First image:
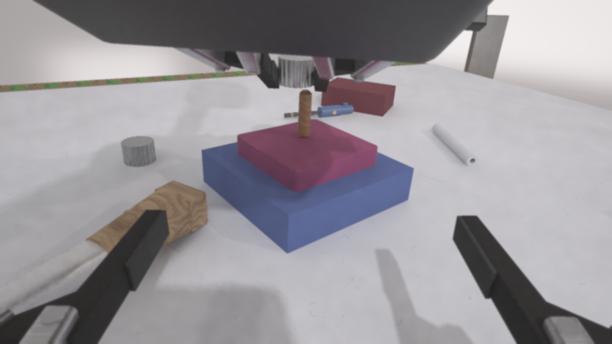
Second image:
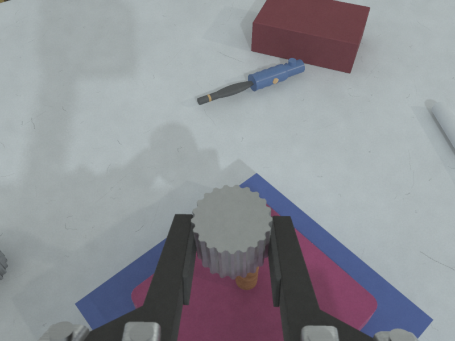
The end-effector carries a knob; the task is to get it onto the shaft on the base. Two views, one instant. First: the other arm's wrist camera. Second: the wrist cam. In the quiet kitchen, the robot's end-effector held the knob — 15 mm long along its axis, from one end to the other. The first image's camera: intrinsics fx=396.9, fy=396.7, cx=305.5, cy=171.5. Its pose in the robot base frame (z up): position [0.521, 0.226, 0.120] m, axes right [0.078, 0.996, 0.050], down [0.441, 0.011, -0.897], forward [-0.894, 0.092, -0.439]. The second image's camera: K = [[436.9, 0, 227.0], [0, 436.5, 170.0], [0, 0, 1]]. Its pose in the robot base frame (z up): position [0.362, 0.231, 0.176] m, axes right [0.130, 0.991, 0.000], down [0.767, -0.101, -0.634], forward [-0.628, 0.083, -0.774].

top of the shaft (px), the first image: (305, 90)
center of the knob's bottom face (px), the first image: (296, 83)
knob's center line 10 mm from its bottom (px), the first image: (297, 65)
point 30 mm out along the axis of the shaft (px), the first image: (308, 35)
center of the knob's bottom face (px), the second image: (232, 244)
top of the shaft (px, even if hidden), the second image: (249, 240)
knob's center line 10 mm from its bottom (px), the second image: (232, 226)
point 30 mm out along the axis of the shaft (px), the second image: (254, 177)
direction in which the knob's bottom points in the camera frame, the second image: [0.03, 0.62, 0.79]
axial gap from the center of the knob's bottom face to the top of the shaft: 4.7 mm
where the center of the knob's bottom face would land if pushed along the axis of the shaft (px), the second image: (232, 252)
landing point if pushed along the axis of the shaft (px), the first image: (296, 91)
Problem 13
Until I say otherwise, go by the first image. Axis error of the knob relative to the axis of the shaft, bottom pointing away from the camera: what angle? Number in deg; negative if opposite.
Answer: 1
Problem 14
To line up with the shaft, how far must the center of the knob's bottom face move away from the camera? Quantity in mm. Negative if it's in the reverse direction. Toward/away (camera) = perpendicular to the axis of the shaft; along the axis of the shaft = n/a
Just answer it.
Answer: 4.0
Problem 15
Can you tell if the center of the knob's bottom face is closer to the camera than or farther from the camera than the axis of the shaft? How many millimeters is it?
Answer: 4.0 mm closer
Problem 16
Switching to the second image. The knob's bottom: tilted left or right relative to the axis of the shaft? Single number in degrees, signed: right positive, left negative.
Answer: 2
